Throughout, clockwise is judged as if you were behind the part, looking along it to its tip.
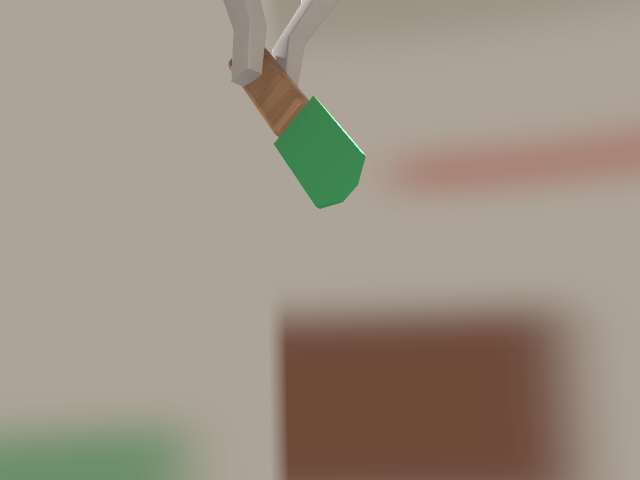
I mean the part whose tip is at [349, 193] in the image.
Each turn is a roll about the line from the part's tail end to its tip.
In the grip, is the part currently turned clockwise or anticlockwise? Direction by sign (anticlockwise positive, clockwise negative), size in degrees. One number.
11
